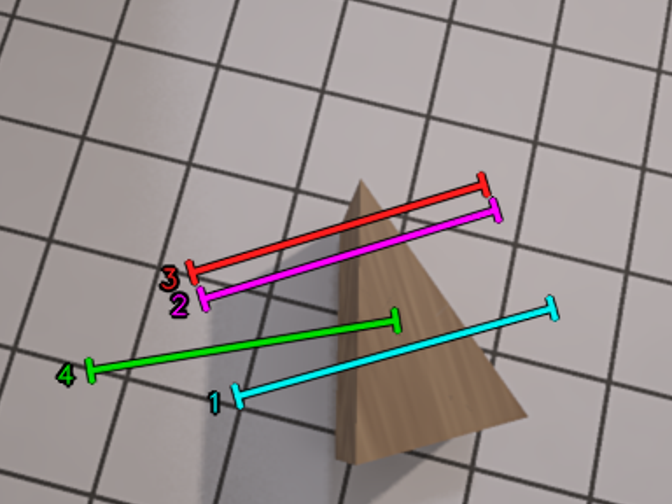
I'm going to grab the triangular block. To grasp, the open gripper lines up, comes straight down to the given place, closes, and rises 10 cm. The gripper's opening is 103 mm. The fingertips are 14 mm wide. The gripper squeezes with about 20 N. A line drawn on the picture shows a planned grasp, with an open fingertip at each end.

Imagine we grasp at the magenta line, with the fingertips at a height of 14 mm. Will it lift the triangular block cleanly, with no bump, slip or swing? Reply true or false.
true
